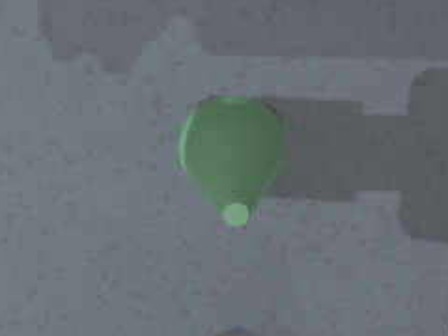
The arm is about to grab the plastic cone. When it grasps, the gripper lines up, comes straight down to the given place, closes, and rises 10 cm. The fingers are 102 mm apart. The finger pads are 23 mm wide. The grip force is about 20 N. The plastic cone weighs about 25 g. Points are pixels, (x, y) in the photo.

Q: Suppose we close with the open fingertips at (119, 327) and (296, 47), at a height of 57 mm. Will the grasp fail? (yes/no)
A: yes
